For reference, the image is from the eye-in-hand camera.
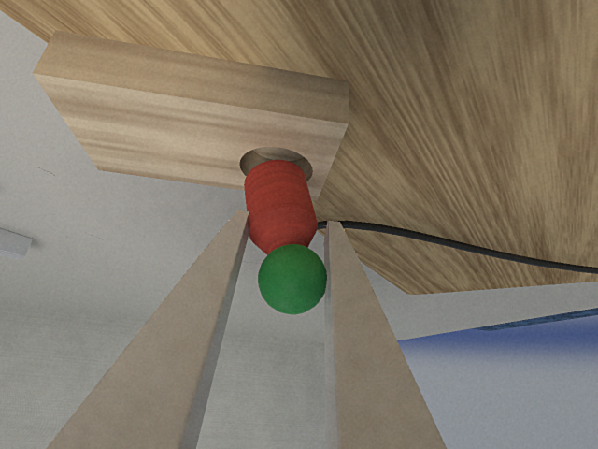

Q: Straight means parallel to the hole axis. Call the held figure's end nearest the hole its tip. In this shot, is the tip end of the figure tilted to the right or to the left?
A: It's tilted to the left.

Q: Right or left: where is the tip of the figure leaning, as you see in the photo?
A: left

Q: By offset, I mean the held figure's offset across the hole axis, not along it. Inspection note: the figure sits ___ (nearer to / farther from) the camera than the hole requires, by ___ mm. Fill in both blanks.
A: Farther from, 2.8 mm

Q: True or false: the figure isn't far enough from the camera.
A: False

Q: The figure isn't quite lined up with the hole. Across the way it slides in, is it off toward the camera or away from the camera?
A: away

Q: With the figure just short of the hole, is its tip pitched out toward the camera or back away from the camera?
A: Back away from the camera

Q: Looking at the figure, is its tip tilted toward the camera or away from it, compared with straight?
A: away
